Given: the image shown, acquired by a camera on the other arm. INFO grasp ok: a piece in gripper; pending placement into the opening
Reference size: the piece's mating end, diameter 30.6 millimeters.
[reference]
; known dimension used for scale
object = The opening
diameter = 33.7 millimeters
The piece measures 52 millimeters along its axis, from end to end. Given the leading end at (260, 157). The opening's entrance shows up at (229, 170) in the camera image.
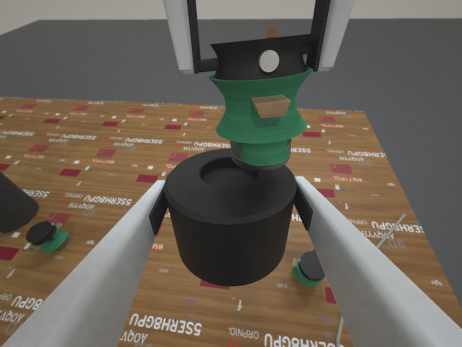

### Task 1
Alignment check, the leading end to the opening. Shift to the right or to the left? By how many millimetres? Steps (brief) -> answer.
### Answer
Leading end at (260, 157), opening at (229, 170)
Gap along the axis ≈ 10.8 mm
Pushed straight in, it lands at (259, 174)
Its miss has a component of 30.2 px to the right
Scale that way ≈ 1.75 px/mm
Offset = 30.2 / 1.75 = 17.3 mm
Final answer: 17.3 mm left
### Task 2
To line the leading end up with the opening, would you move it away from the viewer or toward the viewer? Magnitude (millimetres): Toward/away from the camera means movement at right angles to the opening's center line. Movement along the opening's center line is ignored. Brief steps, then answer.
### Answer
Leading end at (260, 157), opening at (229, 170)
Gap along the axis ≈ 10.8 mm
Pushed straight in, it lands at (259, 174)
Its miss has a component of 3.6 px toward the viewer
Scale that way ≈ 0.92 px/mm
Offset = 3.6 / 0.92 = 3.9 mm
Final answer: 3.9 mm away
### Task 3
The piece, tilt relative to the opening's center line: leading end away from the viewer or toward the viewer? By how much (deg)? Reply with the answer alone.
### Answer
0°
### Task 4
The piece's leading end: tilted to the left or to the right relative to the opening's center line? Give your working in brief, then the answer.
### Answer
Leading end at (260, 157)
50 mm back along its center line: (259, 46)
If it were straight, that would be at (267, 45)
The difference has a component of 8.7 px to the left
At about 2.51 px/mm, that's 8.7 / 2.51 = 3.5 mm
Its back end leans asin(3.5 / 50) = 4° that way, so its leading end points to the right
Final answer: right
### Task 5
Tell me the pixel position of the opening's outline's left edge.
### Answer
(200, 169)
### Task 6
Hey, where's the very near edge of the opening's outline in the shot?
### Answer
(226, 187)
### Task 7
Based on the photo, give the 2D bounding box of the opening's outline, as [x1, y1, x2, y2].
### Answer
[200, 156, 258, 186]
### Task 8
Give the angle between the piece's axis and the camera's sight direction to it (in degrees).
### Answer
62
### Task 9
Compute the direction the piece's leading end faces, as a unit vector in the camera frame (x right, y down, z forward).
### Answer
[0.09, 0.84, 0.54]
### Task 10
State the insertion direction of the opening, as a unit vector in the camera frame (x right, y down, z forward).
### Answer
[0.02, 0.84, 0.54]
